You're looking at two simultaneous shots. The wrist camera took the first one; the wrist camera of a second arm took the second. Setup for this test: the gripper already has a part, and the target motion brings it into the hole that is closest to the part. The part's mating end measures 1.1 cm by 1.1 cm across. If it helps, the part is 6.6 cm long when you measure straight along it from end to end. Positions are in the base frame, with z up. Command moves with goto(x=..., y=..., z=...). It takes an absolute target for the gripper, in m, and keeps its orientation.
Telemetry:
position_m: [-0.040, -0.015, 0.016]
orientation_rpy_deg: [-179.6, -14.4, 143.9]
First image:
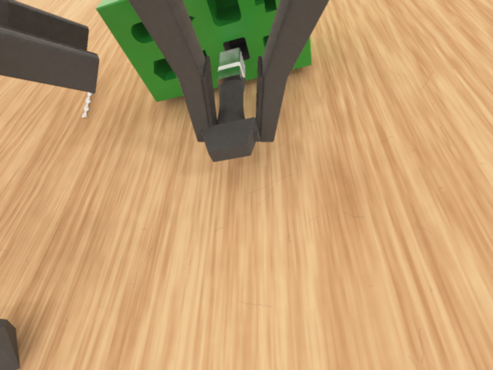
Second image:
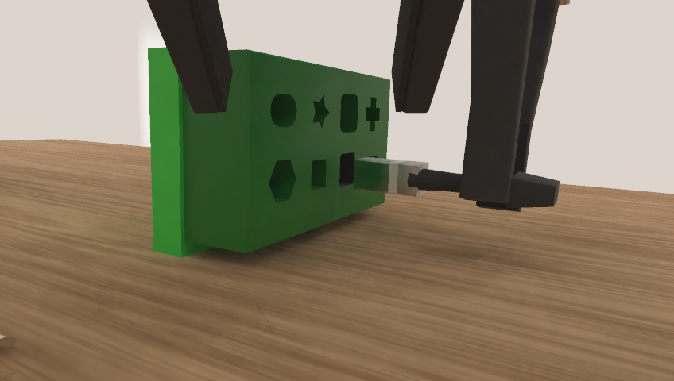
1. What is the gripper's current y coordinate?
-0.015 m
